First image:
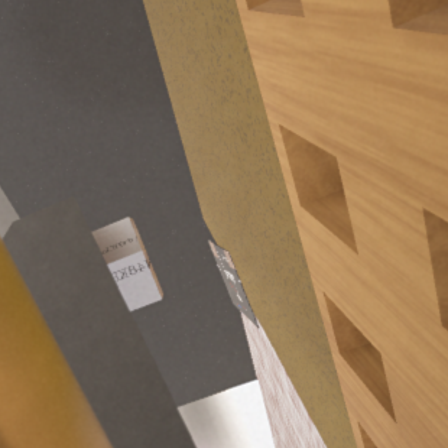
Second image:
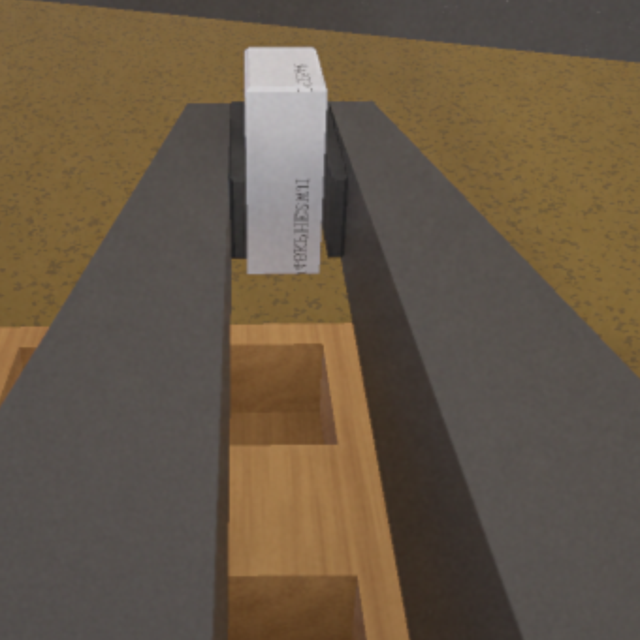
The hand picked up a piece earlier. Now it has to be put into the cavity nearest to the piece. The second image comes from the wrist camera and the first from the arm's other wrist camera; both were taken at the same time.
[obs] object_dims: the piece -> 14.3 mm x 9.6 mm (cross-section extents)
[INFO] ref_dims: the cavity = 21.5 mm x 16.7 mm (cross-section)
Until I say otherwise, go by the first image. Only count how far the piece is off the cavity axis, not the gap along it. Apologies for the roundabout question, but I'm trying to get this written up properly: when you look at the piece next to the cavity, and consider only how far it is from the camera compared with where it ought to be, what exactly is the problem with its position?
It's too close to the camera
